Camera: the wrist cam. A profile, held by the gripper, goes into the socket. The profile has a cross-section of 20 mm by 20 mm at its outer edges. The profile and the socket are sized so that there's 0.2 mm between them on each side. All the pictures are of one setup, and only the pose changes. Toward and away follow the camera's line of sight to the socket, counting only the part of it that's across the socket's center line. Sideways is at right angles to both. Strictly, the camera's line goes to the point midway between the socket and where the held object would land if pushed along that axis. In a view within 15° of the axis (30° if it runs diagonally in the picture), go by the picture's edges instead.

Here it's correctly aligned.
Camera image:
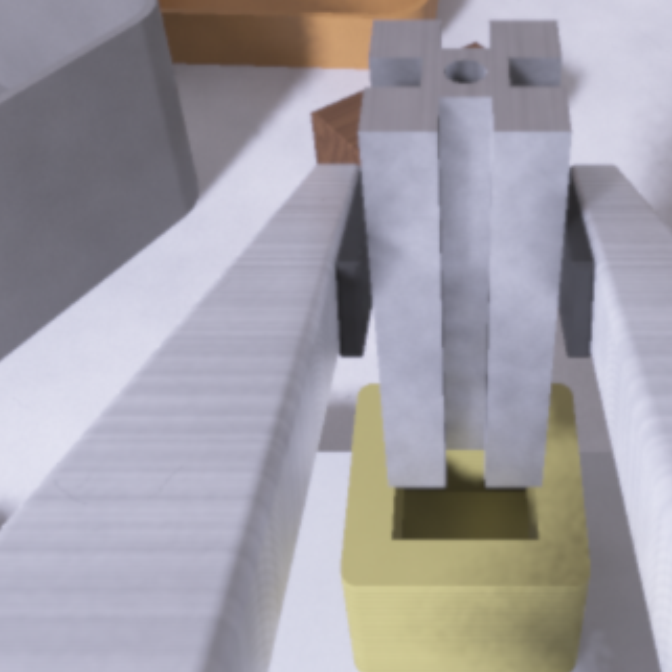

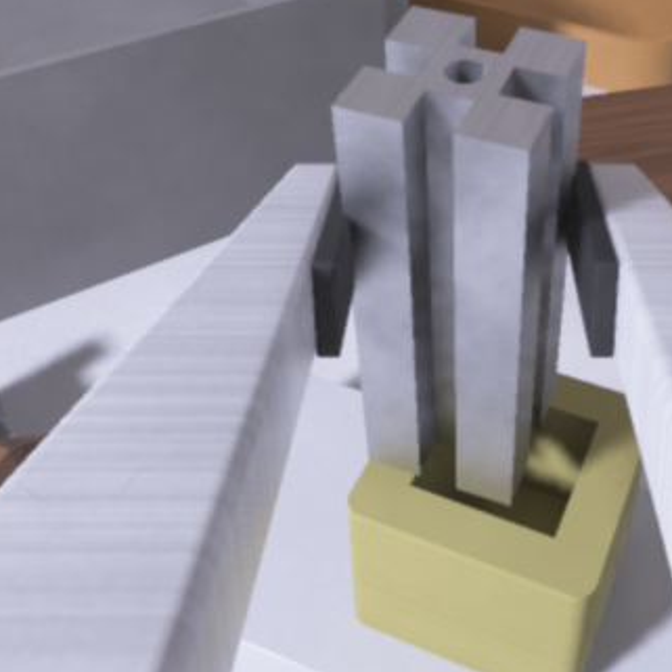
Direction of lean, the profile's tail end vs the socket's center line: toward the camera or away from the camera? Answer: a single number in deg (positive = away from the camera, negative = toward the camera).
-4

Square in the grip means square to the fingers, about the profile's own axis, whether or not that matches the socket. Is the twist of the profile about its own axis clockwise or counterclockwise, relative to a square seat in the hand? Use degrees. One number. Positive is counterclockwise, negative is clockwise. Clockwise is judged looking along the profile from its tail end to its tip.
-21

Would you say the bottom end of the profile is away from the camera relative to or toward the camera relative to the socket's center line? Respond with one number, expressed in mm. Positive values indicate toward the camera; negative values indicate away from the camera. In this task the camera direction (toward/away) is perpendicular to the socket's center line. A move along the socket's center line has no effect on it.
-2

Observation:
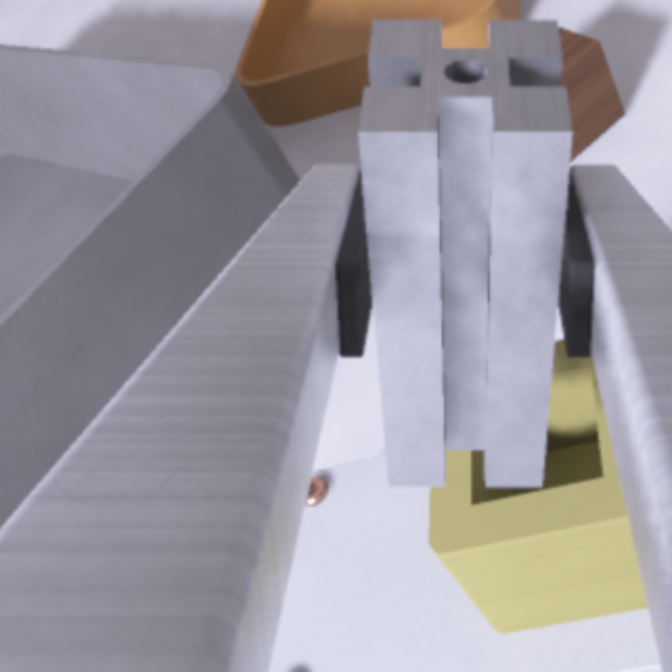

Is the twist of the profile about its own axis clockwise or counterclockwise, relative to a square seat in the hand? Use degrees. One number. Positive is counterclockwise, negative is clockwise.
0

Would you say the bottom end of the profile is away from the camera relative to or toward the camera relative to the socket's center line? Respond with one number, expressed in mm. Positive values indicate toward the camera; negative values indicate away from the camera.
6

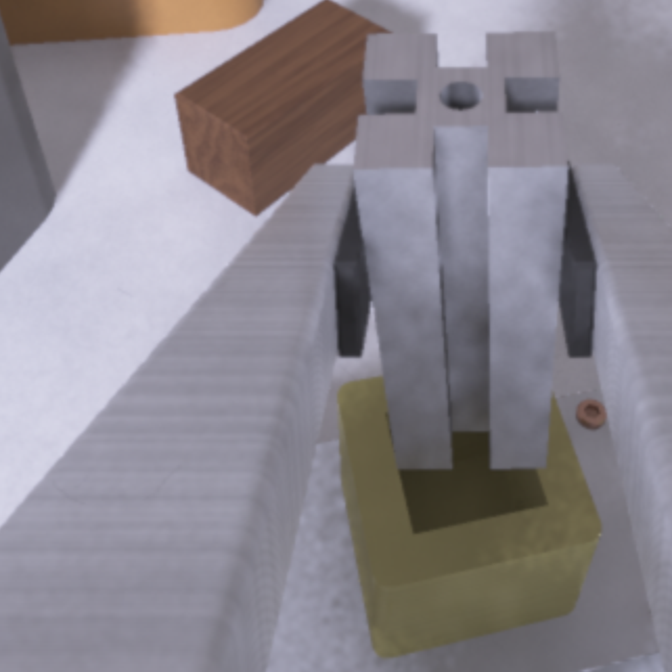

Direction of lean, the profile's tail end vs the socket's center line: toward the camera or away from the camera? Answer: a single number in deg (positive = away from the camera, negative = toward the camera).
-2

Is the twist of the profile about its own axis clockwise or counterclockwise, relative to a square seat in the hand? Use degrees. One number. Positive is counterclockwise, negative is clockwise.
0

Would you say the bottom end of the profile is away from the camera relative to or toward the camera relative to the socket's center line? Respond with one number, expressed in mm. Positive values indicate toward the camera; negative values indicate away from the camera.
0

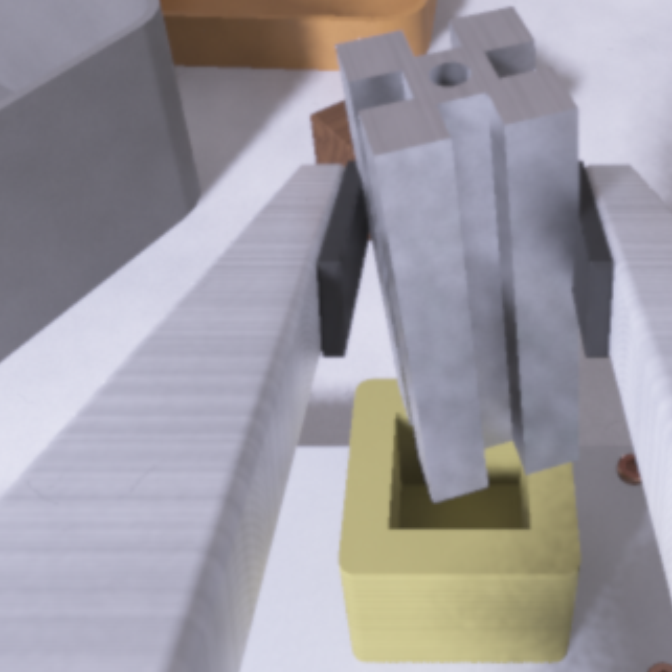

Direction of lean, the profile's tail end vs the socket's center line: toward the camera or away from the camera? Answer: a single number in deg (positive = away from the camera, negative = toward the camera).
-1

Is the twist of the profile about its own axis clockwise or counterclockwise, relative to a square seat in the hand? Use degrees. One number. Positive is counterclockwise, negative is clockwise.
16

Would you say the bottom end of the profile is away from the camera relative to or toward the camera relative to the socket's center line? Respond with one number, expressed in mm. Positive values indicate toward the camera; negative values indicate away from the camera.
3

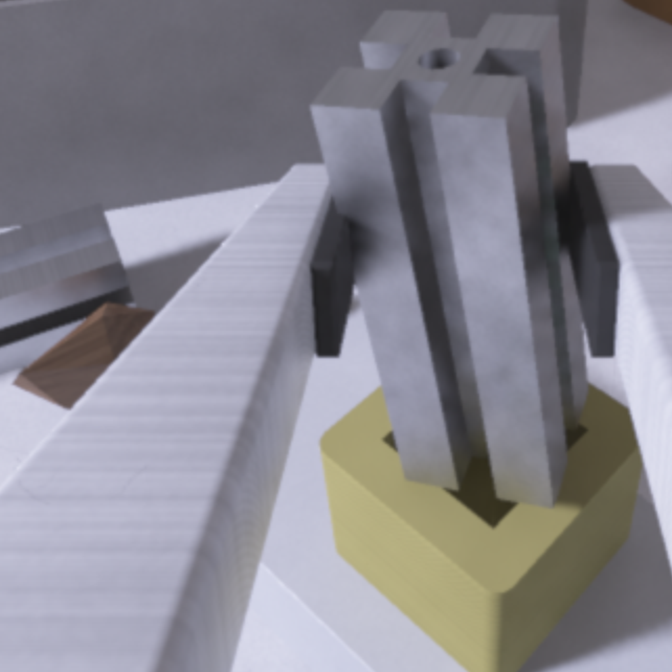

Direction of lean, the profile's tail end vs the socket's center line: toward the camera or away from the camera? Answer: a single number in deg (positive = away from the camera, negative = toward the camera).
4

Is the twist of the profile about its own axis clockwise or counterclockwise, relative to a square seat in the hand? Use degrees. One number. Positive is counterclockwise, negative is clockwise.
-18

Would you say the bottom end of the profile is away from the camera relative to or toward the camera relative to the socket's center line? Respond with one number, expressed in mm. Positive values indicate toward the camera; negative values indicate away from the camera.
2

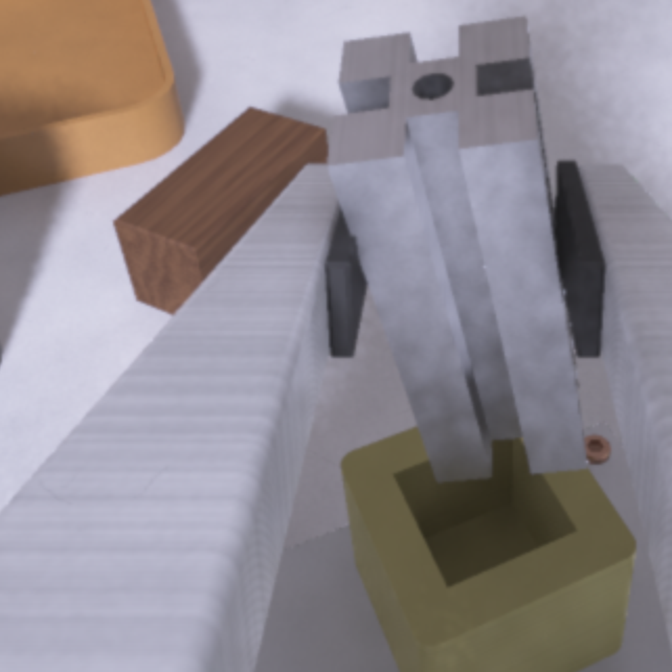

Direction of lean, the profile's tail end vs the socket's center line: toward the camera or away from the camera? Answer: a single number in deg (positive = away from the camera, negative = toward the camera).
-6

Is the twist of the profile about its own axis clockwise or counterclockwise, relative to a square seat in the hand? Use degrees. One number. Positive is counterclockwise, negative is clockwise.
0

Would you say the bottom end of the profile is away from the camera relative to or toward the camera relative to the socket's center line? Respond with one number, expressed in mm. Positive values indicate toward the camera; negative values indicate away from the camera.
-3

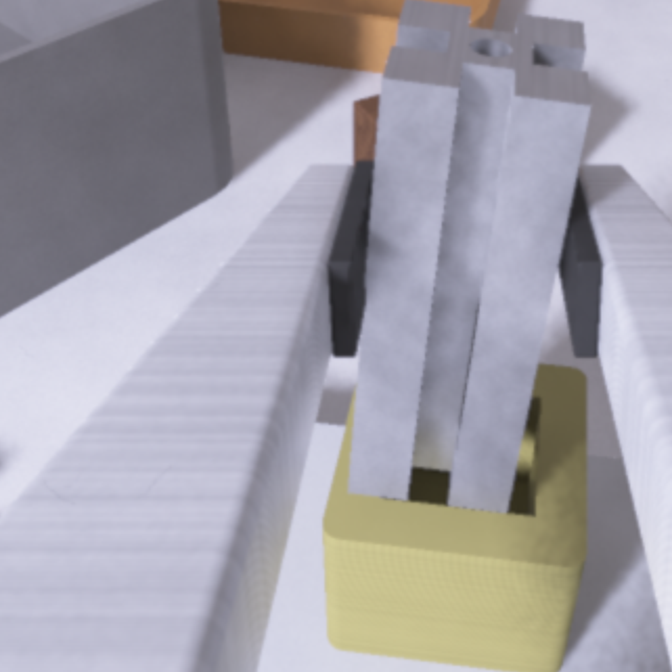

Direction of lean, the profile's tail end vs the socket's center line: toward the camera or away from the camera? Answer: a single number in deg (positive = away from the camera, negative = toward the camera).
4

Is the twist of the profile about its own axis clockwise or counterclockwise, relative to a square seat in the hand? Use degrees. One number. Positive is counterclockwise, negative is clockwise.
-4

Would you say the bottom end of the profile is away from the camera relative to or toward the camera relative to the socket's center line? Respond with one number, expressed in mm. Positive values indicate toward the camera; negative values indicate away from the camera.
3
